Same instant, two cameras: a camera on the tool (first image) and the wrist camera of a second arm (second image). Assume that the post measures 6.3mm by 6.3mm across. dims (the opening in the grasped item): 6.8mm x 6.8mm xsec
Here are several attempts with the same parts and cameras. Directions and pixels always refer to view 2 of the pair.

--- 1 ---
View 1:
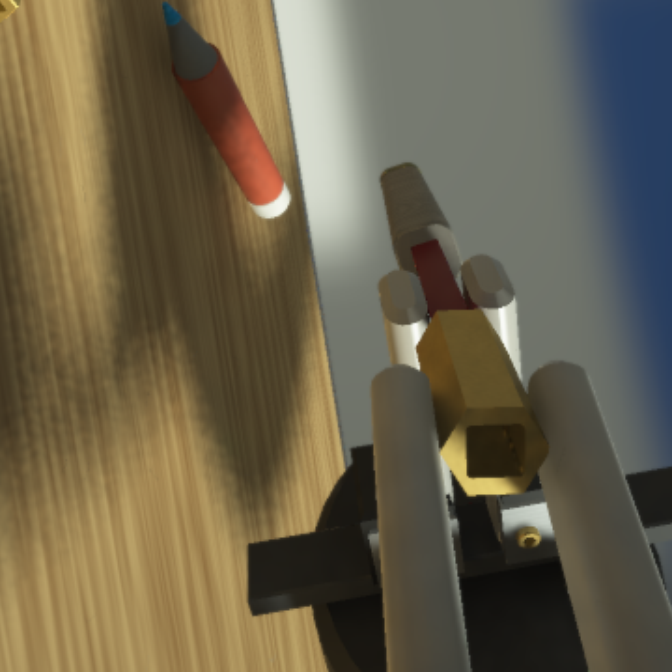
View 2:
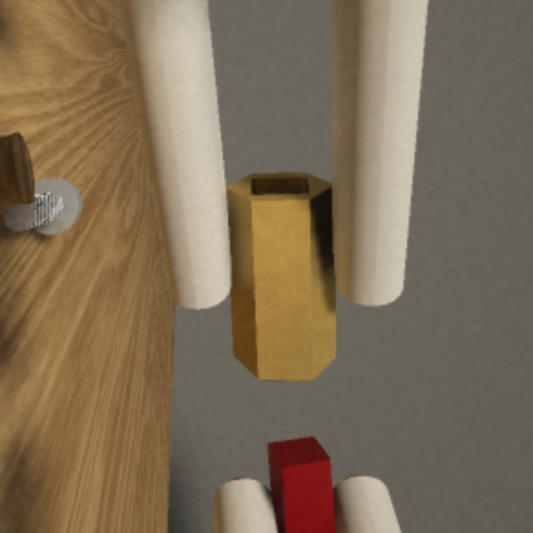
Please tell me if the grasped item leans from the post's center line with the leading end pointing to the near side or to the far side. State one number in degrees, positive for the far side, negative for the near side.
9
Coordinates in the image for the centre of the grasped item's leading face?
(284,358)
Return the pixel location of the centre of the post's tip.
(297,451)

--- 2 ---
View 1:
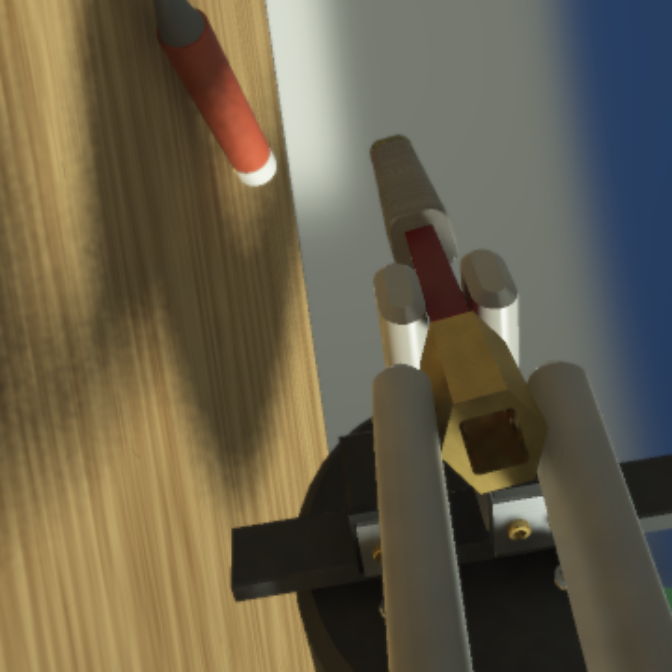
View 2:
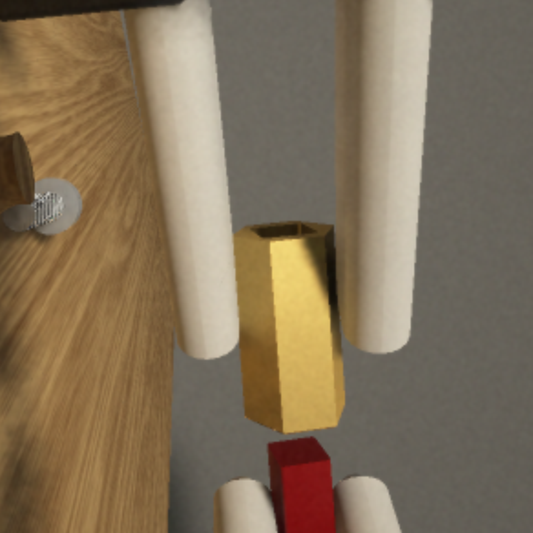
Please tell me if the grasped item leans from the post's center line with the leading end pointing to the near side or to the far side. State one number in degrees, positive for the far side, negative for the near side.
0
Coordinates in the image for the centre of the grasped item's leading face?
(295,412)
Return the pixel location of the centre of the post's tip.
(297,451)

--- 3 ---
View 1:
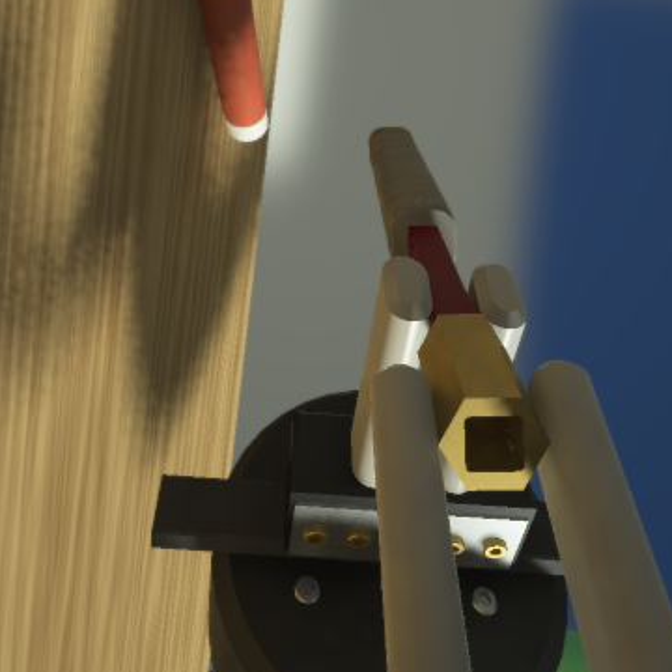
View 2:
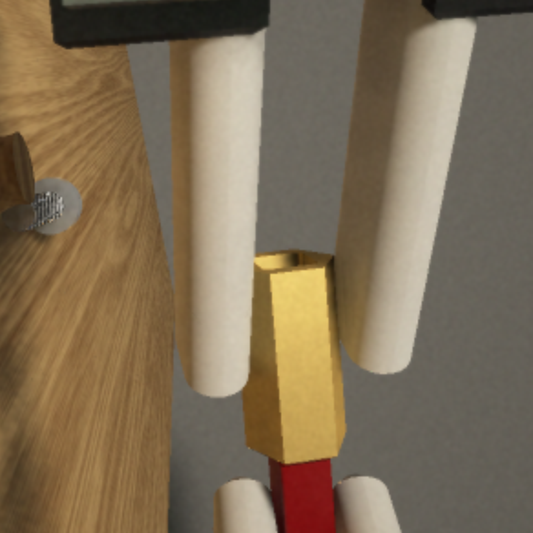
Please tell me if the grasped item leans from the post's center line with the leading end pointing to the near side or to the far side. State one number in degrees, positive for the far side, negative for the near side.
0
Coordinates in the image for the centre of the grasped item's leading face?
(296,440)
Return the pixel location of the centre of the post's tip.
(297,451)

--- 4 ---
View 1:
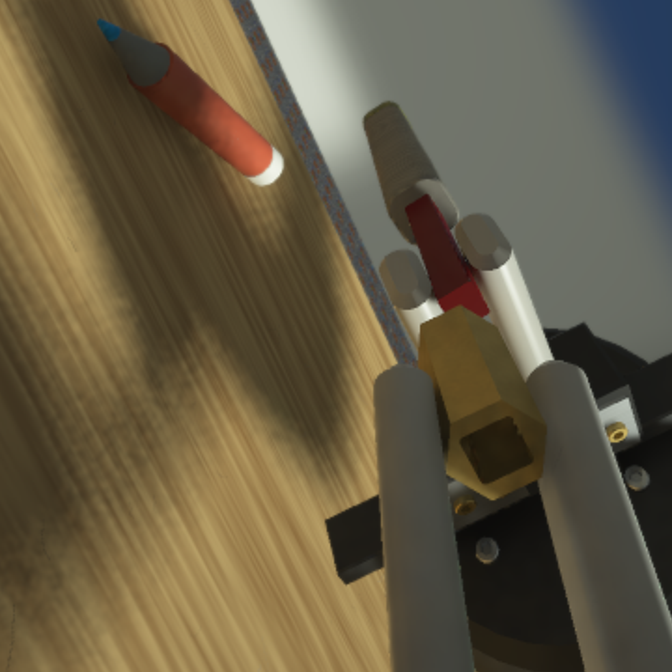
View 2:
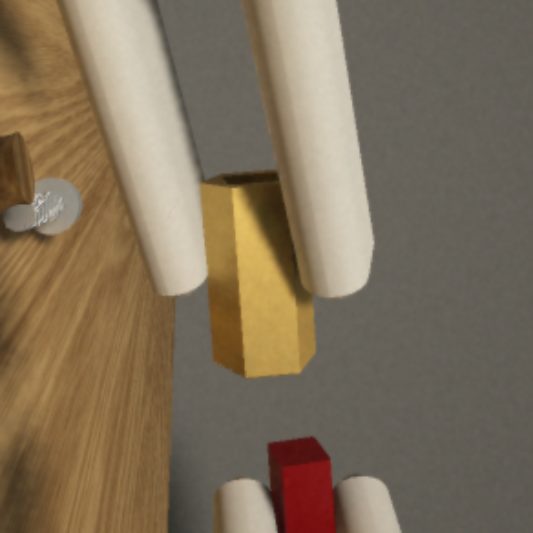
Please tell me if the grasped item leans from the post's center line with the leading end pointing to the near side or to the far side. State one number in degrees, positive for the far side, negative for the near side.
2
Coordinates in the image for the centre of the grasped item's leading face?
(264,358)
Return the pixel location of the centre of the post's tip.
(297,451)

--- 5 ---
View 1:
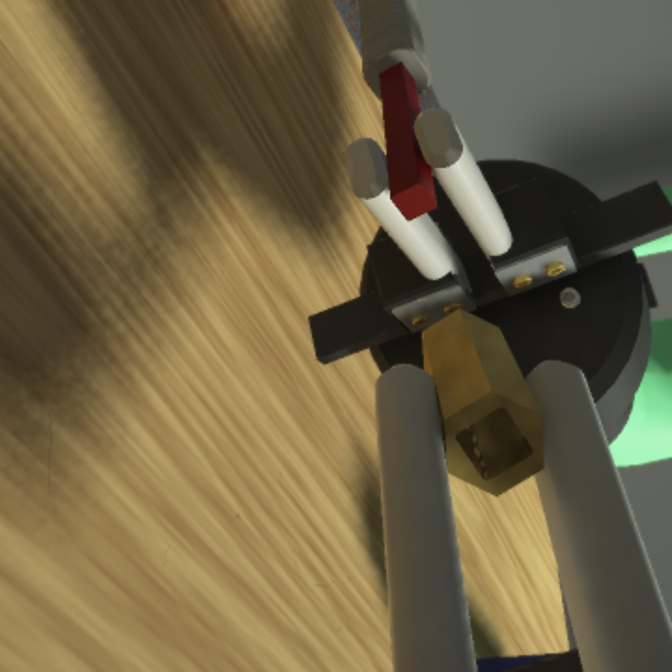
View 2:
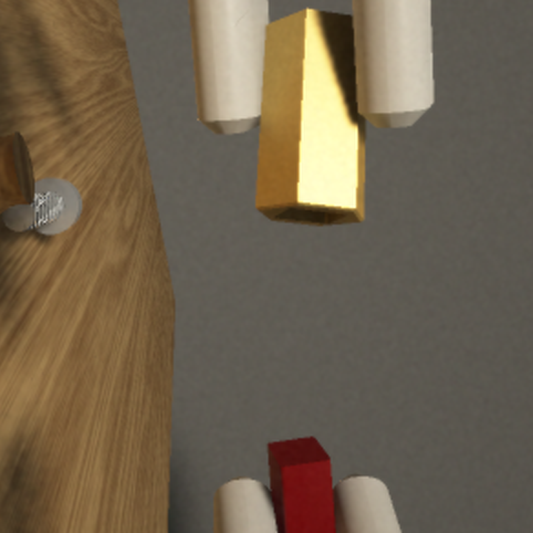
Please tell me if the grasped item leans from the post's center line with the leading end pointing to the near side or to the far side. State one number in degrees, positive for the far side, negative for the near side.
-21
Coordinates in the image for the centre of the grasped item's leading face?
(309,216)
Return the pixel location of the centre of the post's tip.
(297,451)
